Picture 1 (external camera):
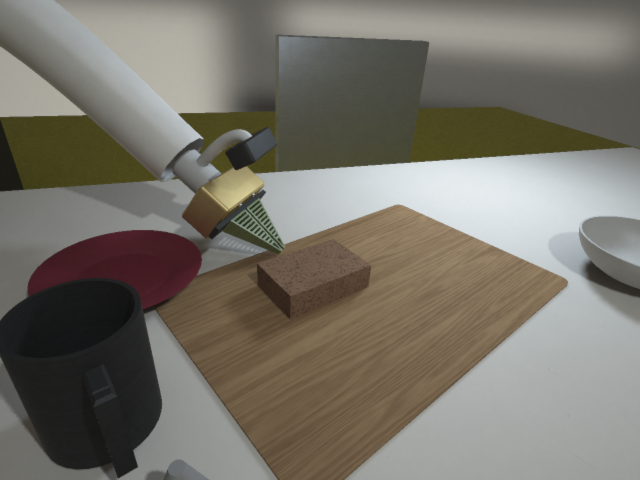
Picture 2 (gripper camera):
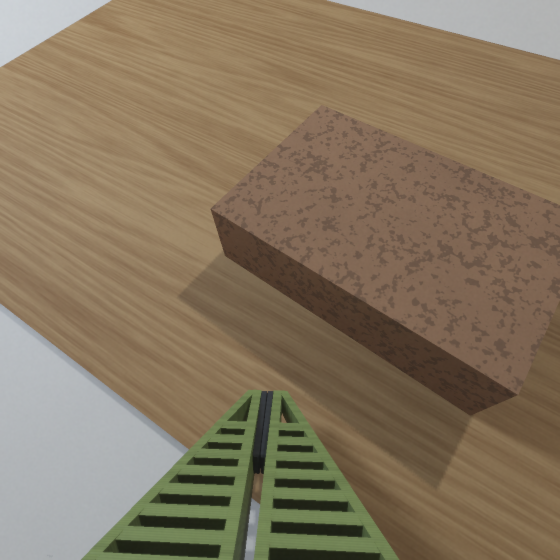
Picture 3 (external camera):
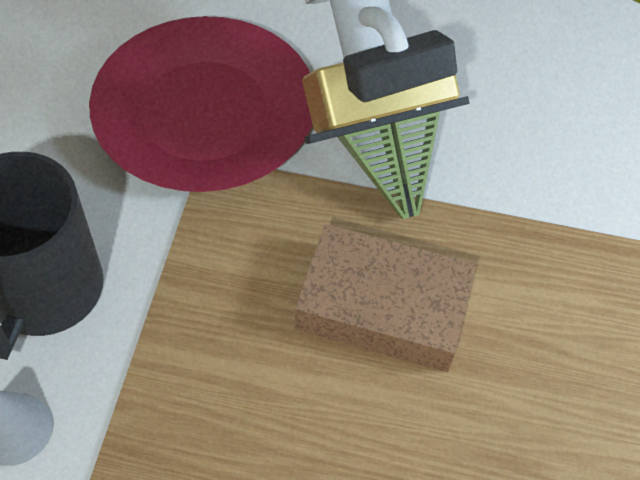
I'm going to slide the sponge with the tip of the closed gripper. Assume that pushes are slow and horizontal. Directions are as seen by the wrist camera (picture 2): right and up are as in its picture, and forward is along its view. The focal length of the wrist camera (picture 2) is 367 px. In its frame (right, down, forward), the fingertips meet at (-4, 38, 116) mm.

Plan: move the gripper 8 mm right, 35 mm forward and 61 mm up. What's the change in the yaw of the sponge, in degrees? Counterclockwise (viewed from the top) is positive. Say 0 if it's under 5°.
-24
